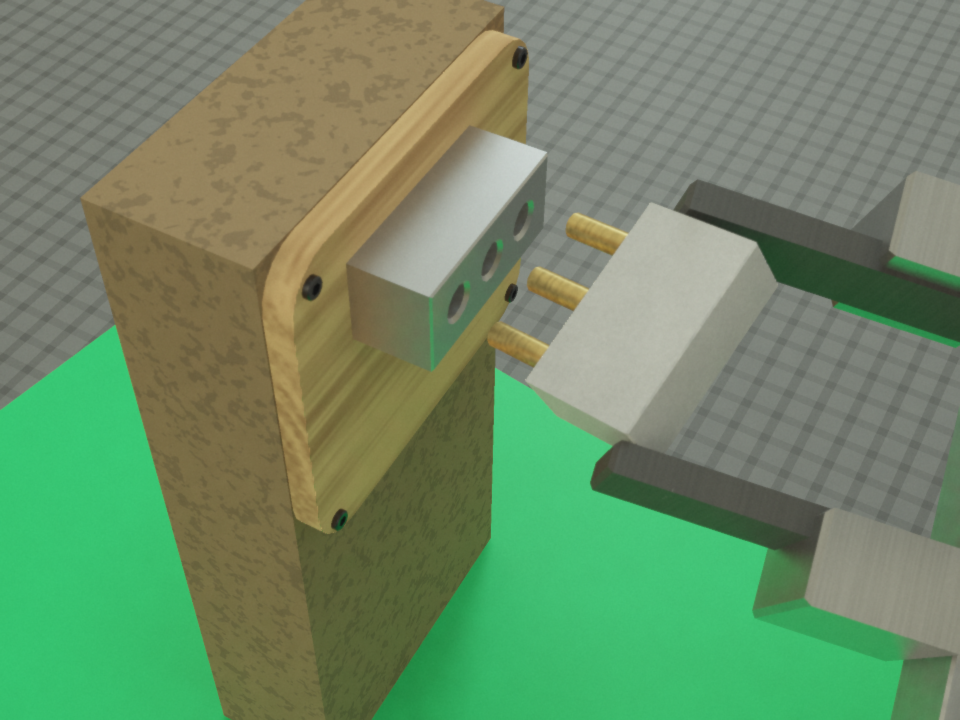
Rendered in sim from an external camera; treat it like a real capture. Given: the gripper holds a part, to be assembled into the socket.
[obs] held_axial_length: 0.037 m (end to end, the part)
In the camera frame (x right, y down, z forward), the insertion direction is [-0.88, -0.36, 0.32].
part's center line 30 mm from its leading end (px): (669, 340)
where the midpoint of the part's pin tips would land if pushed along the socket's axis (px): (493, 262)

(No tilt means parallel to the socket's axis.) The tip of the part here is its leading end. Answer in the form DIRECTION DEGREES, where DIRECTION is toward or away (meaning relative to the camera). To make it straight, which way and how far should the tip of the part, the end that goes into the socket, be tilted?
toward 20

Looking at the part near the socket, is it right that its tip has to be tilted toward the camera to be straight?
Yes
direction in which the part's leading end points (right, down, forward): [-0.69, -0.37, 0.62]
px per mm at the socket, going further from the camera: 1.9
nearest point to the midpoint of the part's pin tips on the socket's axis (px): (535, 276)

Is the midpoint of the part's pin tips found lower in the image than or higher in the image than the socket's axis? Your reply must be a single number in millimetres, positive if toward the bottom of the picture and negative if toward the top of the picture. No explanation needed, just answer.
0.4

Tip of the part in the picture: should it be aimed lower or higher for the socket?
lower

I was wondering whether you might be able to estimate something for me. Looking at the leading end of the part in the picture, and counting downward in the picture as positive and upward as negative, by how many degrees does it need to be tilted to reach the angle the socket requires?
+3°
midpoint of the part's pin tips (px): (536, 279)

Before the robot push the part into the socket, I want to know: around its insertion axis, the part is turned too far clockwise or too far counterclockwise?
Too far counterclockwise

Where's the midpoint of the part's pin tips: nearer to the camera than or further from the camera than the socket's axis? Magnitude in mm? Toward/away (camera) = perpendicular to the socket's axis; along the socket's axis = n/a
further, 0.9 mm
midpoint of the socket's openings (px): (492, 260)
